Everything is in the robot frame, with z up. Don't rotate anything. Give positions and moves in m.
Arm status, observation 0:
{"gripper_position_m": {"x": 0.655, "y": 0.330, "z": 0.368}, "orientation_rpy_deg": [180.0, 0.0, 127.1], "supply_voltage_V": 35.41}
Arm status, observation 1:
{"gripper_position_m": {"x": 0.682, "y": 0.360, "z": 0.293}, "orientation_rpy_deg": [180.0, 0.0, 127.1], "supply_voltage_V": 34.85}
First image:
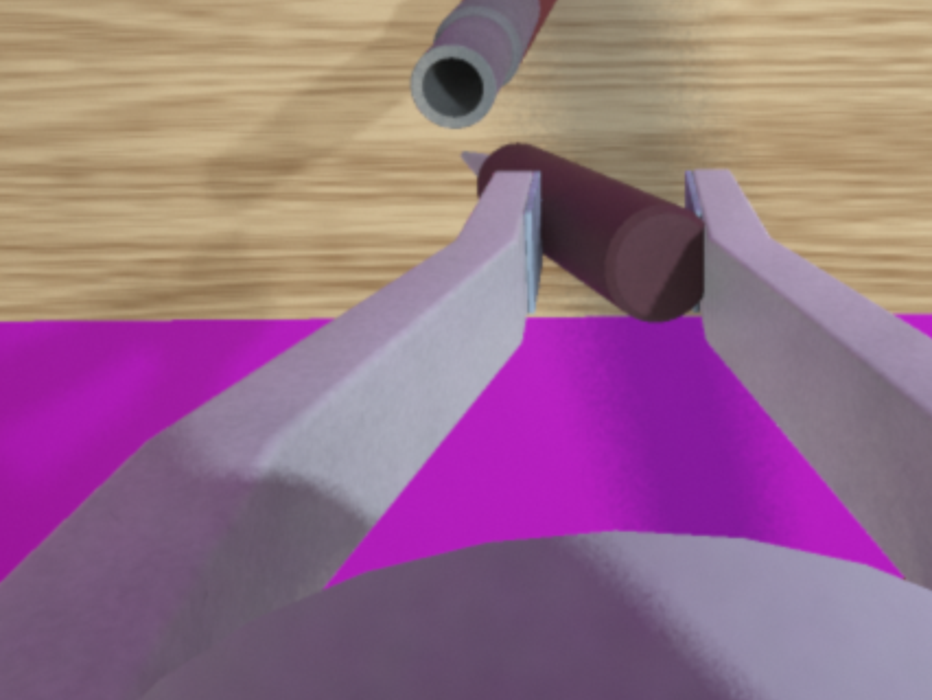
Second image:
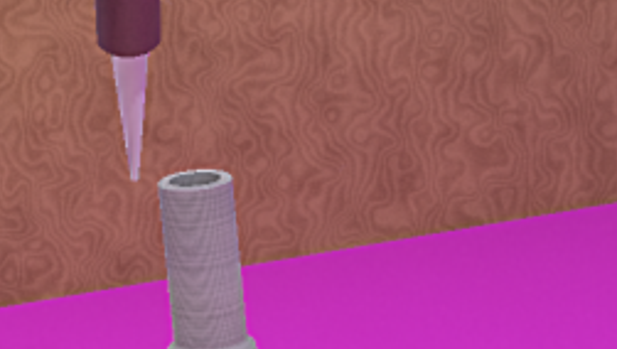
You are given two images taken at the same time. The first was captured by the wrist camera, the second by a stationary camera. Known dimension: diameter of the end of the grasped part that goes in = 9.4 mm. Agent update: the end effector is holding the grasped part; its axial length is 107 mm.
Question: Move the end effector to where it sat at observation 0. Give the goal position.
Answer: {"x": 0.655, "y": 0.330, "z": 0.368}
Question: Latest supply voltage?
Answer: 34.85 V
